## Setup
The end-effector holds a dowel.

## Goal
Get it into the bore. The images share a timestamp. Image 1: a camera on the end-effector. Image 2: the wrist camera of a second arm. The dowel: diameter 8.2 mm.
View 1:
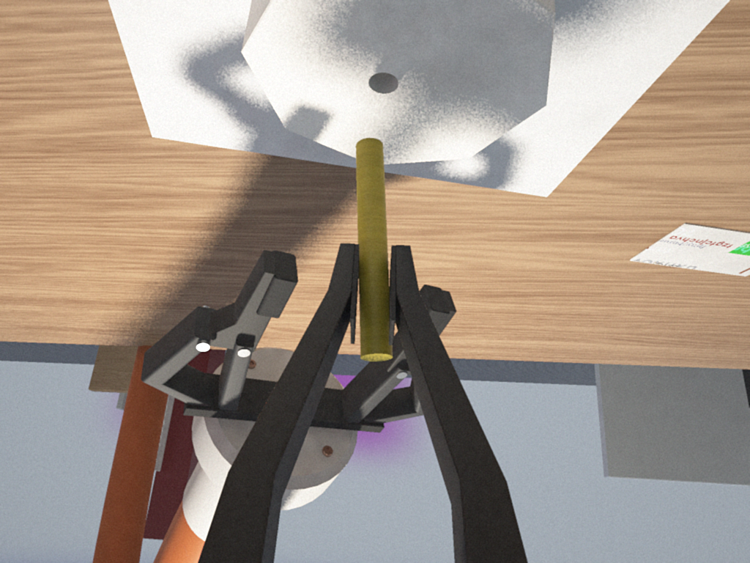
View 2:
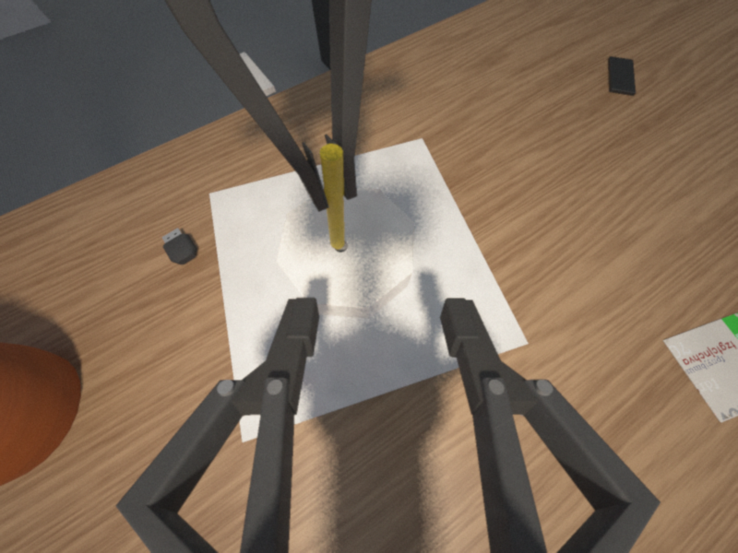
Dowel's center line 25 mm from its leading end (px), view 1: (371, 220)
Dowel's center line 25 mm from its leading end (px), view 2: (335, 217)
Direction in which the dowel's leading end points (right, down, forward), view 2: [-0.07, 0.39, 0.92]
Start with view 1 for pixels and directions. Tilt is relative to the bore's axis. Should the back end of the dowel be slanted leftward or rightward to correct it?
It should be slanted leftward.
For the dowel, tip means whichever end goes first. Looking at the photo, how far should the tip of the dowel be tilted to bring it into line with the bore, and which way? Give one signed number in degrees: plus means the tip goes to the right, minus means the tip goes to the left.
5°
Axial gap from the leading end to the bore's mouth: 17.9 mm
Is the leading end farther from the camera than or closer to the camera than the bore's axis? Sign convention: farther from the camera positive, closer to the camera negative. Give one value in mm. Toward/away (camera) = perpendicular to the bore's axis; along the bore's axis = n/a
6.7
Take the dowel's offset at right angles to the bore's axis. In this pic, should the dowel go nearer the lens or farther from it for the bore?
Nearer
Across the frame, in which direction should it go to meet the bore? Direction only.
right
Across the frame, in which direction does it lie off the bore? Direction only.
left
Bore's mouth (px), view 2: (340, 246)
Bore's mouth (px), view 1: (383, 83)
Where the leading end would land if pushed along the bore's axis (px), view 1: (373, 97)
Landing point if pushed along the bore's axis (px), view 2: (341, 256)
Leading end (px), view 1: (369, 145)
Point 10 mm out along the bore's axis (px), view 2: (339, 238)
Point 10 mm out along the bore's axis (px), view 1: (381, 110)
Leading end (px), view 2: (337, 242)
